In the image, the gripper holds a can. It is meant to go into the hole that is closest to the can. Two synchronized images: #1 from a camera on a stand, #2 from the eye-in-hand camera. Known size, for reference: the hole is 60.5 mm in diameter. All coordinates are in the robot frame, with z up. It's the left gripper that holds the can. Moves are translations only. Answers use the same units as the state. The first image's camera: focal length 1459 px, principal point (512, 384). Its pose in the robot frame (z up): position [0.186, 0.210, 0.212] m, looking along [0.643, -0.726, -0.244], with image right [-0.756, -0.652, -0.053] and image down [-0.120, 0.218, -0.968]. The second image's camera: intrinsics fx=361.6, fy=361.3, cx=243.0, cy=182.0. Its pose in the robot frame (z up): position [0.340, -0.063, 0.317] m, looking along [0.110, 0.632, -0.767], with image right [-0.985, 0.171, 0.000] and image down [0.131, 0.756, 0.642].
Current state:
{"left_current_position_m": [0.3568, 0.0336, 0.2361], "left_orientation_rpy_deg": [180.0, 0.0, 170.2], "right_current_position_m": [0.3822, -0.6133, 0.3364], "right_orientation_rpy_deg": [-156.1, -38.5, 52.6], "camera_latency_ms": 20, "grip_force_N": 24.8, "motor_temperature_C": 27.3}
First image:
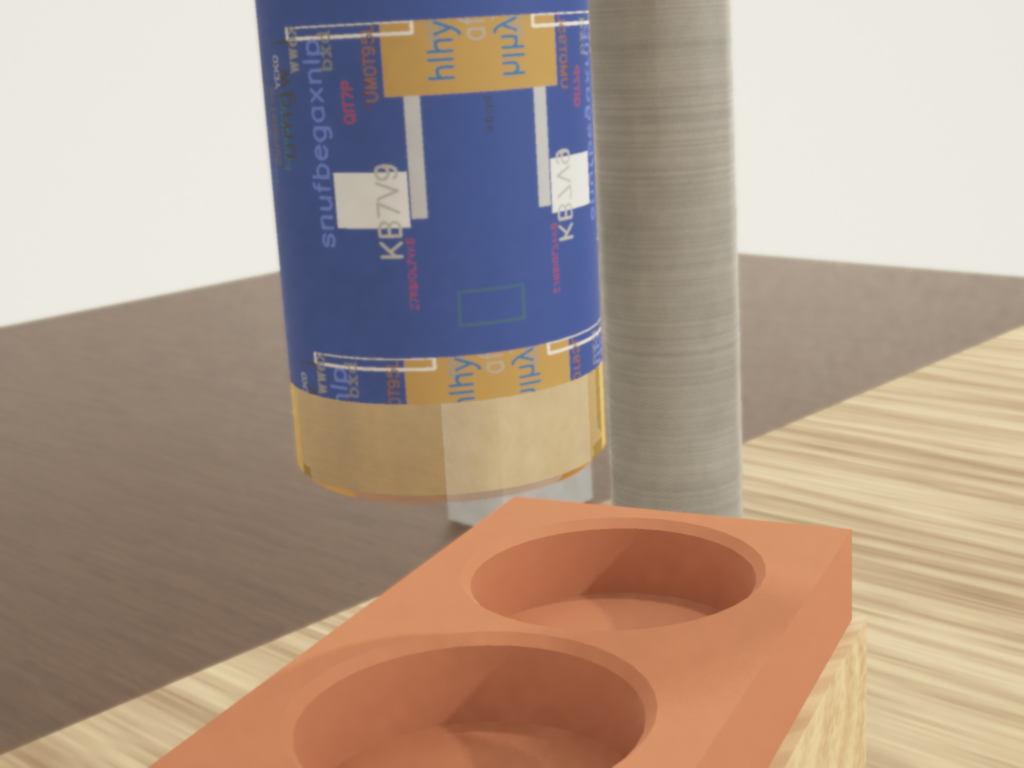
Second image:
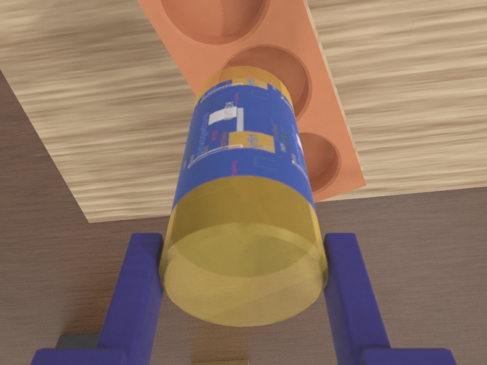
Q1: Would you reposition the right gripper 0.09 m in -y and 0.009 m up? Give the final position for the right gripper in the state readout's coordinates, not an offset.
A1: [0.3822, -0.7033, 0.3454]
